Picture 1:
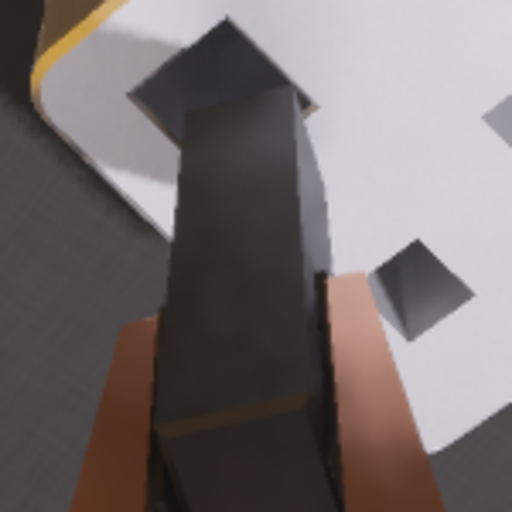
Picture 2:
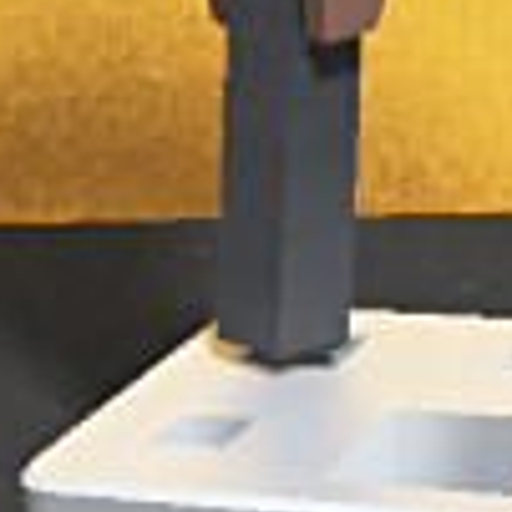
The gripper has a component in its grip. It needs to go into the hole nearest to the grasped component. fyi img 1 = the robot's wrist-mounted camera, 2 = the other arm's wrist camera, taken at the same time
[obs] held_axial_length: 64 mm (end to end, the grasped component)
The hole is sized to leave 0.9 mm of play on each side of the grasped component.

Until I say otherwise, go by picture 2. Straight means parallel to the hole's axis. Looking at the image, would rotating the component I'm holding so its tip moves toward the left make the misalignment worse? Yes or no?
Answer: Yes
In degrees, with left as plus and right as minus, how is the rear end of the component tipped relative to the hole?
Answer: -6°
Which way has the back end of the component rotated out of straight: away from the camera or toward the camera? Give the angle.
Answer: Away from the camera, 4°
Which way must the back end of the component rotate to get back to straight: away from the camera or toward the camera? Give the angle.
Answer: Toward the camera, 4°
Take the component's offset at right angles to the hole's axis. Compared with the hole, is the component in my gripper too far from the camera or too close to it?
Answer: It's too close to the camera.
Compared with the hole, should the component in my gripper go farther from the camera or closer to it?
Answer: It should go farther from the camera.
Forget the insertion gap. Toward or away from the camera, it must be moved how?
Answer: Away from the camera
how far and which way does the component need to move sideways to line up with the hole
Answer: 2.6 mm right
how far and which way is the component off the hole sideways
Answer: 2.6 mm left
